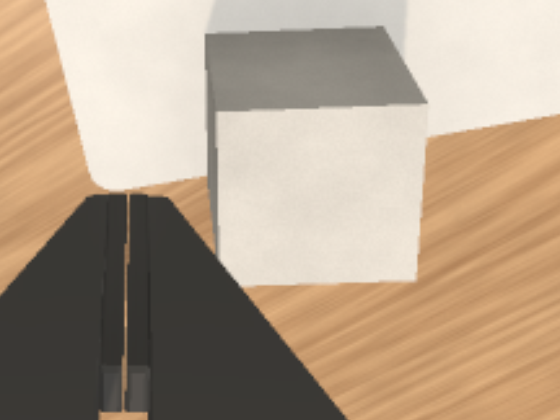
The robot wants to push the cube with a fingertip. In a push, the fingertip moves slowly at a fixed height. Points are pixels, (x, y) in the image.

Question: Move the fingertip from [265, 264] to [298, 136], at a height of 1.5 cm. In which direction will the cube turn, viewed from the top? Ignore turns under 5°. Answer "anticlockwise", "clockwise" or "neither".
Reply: neither
